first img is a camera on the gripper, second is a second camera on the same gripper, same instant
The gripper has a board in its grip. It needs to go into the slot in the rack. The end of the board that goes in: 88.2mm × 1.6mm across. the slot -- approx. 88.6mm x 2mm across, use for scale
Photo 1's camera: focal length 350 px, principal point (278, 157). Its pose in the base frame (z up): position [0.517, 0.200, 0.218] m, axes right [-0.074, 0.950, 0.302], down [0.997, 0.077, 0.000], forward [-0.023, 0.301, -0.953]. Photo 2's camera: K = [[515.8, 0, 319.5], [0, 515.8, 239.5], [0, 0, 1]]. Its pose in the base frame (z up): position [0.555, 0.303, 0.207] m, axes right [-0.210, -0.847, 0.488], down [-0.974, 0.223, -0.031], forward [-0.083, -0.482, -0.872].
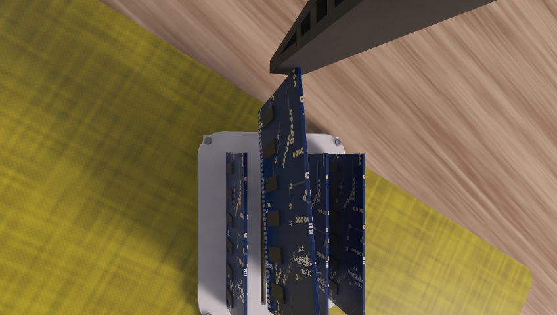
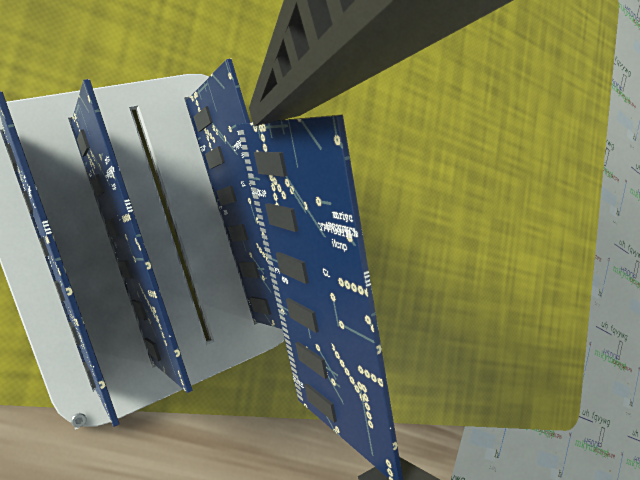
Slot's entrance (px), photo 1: (263, 228)
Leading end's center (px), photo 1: (264, 206)
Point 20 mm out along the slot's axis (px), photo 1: (272, 235)
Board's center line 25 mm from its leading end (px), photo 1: (282, 202)
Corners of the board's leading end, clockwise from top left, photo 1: (258, 116), (261, 116), (271, 304), (267, 304)
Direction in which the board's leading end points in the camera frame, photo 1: [-0.31, 0.19, 0.93]
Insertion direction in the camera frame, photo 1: [-0.30, 0.00, 0.95]
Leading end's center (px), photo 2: (272, 272)
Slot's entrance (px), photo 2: (173, 228)
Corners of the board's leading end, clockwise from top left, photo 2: (238, 132), (243, 131), (301, 392), (296, 394)
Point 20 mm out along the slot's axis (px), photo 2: (187, 225)
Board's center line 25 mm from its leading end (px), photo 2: (314, 292)
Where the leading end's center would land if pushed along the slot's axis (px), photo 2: (220, 269)
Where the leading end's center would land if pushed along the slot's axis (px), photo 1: (242, 195)
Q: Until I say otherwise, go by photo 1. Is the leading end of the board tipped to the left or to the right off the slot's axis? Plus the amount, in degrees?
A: 1 deg left
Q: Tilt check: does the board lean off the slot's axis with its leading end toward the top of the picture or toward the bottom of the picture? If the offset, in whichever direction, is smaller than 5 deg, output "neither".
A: Down
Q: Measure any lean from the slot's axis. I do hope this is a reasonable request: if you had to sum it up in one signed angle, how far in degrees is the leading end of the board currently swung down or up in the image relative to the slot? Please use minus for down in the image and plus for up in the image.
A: -11°
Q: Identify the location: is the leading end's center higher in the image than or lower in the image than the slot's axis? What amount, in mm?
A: 20.1 mm higher
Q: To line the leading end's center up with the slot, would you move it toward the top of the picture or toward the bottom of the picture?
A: Down
